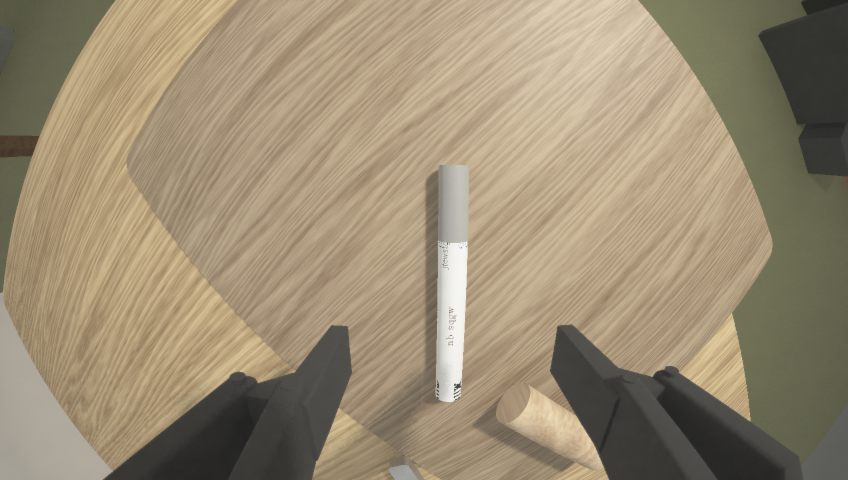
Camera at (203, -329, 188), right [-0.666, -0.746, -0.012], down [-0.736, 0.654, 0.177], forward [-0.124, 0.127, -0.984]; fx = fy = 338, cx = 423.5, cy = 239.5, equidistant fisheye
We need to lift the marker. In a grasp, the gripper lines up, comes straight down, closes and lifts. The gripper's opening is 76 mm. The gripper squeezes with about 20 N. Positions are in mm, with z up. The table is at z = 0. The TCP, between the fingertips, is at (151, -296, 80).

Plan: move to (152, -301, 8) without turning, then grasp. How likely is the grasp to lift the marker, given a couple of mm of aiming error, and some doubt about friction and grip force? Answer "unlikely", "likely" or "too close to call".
too close to call

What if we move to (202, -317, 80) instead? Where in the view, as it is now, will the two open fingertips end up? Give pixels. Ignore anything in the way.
(290, 208) and (517, 209)
